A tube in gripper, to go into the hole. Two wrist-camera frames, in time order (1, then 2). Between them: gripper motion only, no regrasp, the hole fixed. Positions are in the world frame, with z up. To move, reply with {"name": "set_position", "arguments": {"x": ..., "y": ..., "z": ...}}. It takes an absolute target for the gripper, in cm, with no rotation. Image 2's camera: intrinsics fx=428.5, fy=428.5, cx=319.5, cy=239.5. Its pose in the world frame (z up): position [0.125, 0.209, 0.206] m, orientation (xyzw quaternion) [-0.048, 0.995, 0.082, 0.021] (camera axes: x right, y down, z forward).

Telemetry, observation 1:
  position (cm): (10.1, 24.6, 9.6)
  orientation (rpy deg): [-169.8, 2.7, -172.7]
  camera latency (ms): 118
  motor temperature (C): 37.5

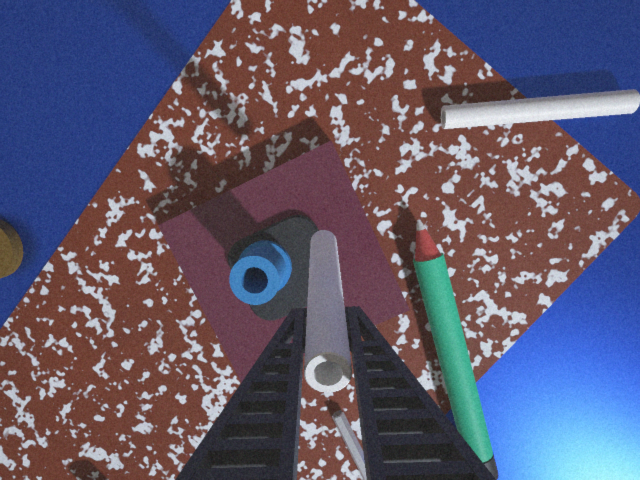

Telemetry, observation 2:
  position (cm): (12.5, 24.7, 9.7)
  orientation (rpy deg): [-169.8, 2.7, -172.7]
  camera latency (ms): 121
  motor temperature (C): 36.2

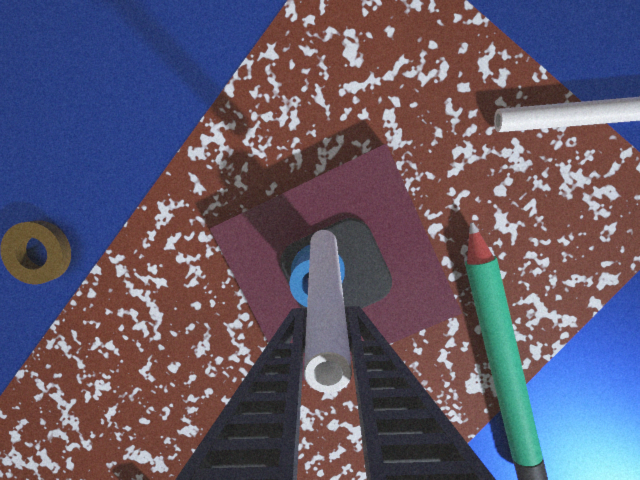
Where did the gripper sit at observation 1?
(10.1, 24.6, 9.6)
